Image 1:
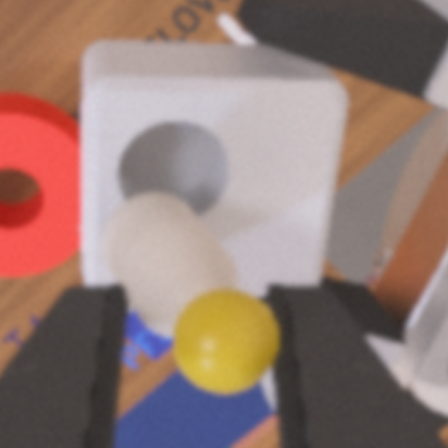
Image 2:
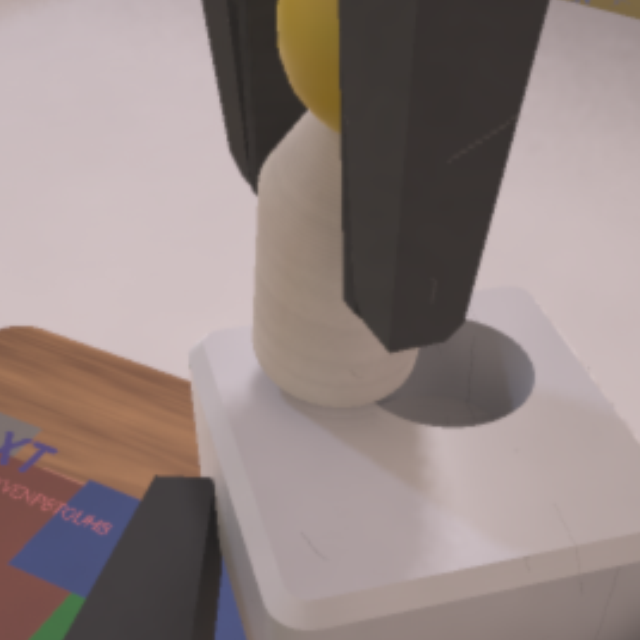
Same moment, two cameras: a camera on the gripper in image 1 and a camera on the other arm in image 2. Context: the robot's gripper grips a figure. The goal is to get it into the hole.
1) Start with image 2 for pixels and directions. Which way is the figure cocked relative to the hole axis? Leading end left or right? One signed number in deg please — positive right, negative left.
-6
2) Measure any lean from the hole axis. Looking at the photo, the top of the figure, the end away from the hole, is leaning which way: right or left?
right
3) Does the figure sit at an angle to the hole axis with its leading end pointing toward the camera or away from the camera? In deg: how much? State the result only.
away, 13°
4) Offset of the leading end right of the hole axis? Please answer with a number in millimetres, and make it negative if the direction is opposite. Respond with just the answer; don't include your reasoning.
-9.2
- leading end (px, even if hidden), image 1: x=147, y=236
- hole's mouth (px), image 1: x=173, y=173
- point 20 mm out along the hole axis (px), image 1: x=193, y=245
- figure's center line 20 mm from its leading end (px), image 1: x=202, y=310
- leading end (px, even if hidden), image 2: x=334, y=344
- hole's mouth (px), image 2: x=444, y=368
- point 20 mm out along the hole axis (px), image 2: x=476, y=123
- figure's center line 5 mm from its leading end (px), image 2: x=341, y=300
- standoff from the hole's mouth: 1.7 mm
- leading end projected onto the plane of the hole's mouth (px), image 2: x=334, y=361
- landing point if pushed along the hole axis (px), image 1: x=146, y=230
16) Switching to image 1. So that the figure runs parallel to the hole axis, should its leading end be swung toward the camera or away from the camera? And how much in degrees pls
away, 3°
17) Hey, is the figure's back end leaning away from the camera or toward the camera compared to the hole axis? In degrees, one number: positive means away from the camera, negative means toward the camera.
3
